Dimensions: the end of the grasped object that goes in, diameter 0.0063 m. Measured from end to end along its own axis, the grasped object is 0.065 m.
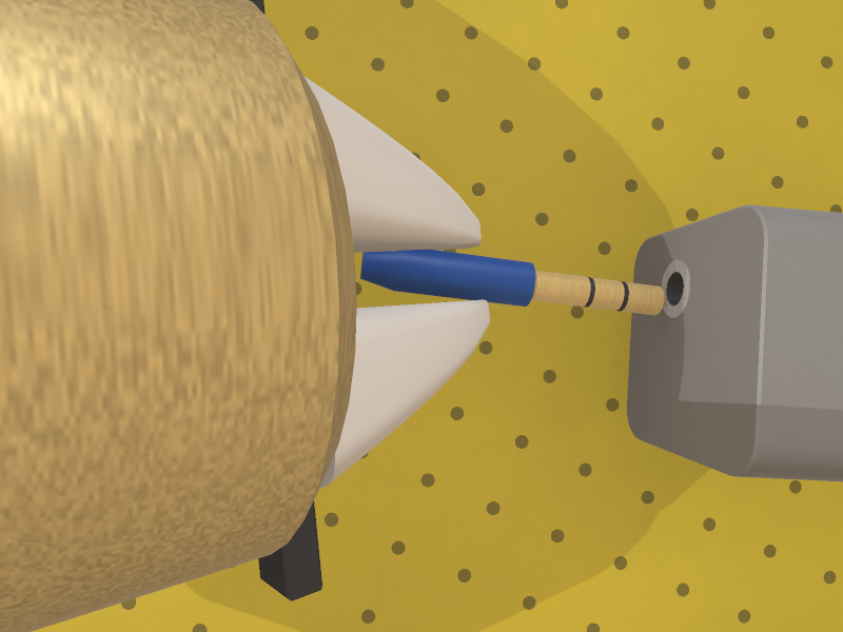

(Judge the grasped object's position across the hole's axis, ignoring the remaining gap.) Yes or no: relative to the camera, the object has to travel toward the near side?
Yes

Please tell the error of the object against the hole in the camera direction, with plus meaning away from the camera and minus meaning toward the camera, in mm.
+5.1 mm

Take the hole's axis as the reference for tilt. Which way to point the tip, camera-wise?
Toward the camera.

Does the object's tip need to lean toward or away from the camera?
It needs to lean toward the camera.

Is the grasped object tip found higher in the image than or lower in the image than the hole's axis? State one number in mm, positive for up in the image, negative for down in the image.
-2.9

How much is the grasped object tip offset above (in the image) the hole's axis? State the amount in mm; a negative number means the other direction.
-2.9

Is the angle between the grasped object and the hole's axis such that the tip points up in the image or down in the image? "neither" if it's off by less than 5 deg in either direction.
neither

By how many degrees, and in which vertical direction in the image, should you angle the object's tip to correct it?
3° up

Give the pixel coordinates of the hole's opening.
(674, 288)

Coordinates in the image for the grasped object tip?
(660, 301)

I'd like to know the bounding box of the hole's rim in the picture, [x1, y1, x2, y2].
[666, 271, 683, 305]

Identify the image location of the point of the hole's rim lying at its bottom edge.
(673, 305)

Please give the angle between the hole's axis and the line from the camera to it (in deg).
63 deg

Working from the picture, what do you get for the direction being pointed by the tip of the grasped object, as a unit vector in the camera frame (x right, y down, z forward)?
[0.98, 0.11, 0.14]

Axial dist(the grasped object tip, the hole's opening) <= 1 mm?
yes

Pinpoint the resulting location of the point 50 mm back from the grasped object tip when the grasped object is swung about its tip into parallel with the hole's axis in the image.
(431, 284)

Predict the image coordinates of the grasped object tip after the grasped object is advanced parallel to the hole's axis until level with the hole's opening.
(661, 301)
